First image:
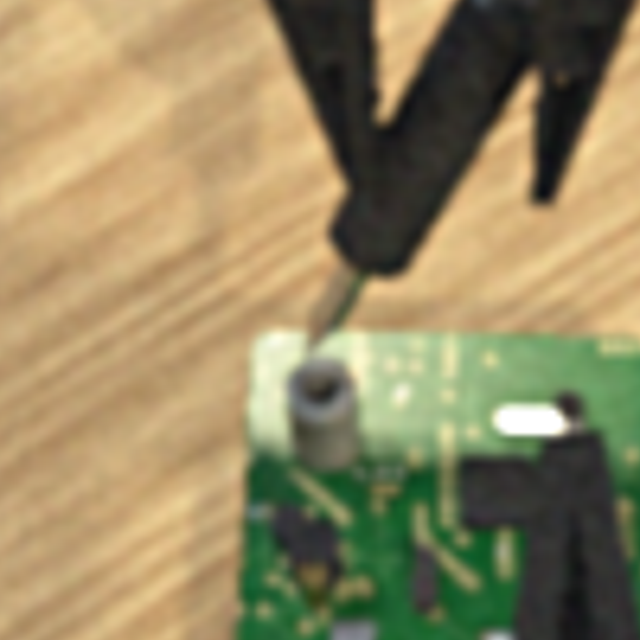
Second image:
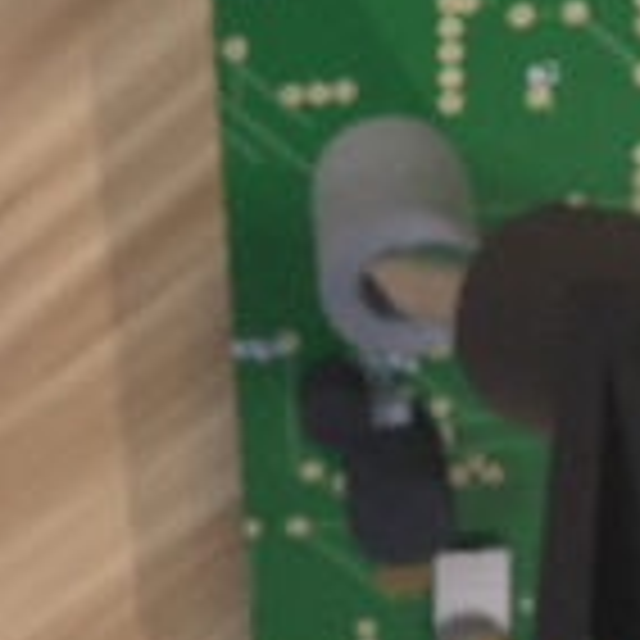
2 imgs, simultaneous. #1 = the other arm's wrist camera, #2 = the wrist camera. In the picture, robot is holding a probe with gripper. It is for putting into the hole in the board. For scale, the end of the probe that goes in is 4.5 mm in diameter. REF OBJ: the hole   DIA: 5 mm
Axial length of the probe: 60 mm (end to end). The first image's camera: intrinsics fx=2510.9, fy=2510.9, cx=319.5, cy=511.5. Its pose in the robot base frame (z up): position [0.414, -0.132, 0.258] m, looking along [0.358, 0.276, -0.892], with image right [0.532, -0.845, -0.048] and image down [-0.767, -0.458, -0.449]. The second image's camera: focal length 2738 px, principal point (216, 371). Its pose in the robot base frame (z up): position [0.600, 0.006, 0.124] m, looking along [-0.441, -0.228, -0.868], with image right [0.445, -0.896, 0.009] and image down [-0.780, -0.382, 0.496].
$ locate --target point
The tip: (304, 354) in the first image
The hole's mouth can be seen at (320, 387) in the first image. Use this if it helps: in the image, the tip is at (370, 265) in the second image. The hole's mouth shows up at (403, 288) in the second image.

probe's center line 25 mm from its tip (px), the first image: (387, 213)
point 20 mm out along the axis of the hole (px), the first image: (312, 303)
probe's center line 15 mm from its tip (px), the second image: (506, 302)
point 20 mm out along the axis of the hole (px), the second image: (430, 470)
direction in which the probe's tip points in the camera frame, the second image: [-0.42, -0.16, 0.89]
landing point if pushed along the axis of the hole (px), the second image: (367, 243)
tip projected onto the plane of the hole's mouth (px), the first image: (306, 365)

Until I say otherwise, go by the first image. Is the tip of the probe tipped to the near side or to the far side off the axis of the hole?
near side

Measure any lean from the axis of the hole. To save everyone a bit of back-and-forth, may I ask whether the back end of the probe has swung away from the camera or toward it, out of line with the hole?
Away

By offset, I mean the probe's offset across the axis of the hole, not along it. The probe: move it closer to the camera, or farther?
Closer

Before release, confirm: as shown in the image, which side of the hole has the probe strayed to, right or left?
Left

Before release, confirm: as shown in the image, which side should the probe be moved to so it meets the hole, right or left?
Right

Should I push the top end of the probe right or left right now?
Left

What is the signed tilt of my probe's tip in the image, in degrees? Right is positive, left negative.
-27°

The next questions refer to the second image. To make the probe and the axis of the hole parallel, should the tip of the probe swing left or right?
right

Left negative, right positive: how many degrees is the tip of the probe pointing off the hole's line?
-27°
